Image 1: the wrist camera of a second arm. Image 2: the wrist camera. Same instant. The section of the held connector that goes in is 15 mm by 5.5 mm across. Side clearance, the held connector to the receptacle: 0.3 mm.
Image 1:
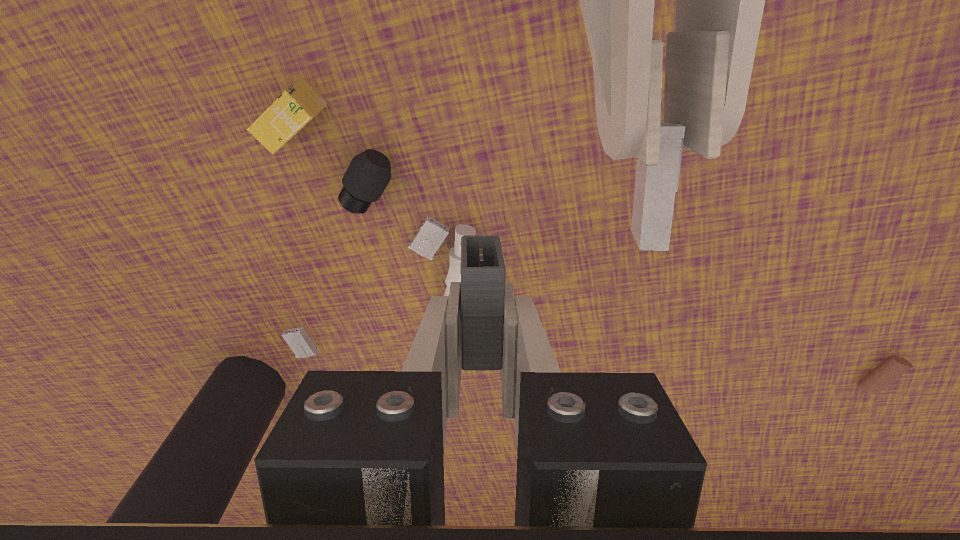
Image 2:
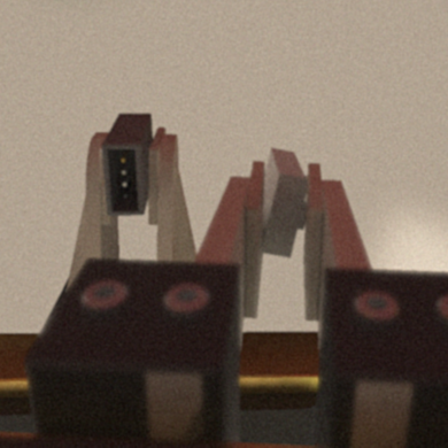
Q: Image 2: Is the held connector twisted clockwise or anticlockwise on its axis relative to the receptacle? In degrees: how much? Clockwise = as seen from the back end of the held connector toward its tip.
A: 12° clockwise

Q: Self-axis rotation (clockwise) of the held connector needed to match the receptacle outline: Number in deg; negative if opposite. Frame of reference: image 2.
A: -12

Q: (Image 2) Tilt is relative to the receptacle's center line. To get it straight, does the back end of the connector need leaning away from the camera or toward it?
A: Away from the camera

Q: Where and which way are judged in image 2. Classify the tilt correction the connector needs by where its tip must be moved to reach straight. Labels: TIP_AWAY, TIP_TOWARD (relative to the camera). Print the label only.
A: TIP_TOWARD

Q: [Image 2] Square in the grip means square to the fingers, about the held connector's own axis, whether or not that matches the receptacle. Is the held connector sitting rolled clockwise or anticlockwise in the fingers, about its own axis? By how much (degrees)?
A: 11° clockwise

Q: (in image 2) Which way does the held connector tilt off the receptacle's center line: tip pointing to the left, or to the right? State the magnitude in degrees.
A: 1° right
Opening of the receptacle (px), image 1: [481, 250]
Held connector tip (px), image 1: [648, 241]
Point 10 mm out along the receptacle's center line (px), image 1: [482, 204]
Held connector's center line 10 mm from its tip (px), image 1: [653, 193]
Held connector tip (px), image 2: [275, 180]
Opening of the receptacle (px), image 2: [123, 181]
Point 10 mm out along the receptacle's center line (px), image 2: [116, 200]
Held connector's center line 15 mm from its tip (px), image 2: [281, 201]
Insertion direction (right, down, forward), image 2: [-0.09, -0.34, 0.94]
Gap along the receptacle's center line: 0.18 cm
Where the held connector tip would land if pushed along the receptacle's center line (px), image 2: [274, 176]
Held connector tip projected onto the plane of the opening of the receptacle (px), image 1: [647, 248]
